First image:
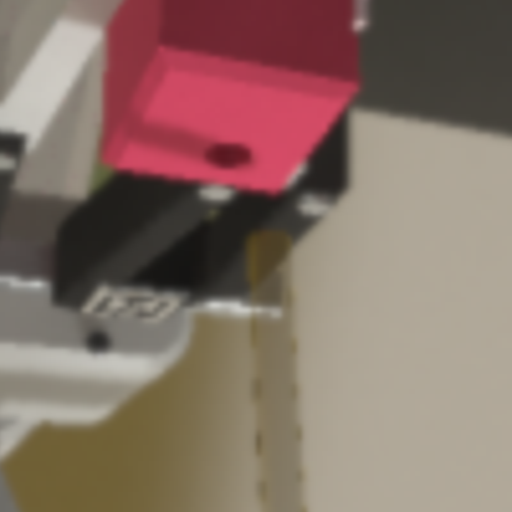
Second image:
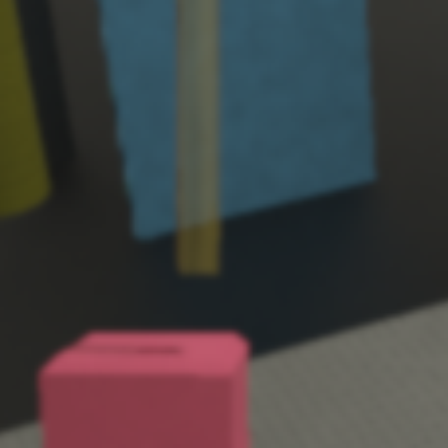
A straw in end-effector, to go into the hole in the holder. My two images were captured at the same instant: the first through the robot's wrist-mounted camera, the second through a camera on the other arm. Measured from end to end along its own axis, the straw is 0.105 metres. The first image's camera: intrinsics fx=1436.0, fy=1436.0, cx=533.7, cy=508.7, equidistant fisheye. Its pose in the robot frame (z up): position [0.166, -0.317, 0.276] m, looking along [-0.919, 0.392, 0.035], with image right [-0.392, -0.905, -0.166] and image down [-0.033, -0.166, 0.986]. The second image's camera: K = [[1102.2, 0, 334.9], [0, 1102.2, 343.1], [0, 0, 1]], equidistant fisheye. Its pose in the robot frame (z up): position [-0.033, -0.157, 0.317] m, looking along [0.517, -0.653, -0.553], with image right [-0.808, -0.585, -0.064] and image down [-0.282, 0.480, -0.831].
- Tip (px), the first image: (269, 240)
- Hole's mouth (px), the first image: (227, 155)
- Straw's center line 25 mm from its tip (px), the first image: (280, 465)
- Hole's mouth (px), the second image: (158, 350)
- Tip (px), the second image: (198, 272)
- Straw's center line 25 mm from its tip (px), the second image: (197, 45)
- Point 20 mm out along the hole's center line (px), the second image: (155, 172)
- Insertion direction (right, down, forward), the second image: [0.00, 0.99, 0.15]
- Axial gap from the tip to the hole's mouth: 8.9 mm
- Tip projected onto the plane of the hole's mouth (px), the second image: (199, 352)
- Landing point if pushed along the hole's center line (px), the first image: (266, 167)

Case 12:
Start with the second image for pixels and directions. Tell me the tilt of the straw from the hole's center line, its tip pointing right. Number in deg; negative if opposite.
0

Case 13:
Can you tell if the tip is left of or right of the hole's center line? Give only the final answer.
Right

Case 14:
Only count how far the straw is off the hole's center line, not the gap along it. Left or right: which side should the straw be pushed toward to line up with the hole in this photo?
left
